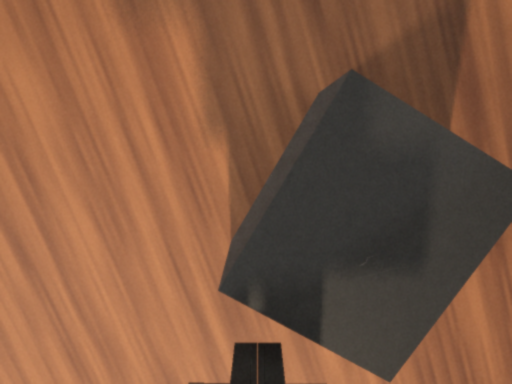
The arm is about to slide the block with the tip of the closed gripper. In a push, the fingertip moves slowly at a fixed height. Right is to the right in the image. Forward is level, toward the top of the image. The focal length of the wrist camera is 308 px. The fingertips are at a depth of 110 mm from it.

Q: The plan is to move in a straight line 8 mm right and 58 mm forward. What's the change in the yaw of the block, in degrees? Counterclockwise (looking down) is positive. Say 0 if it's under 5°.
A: -32
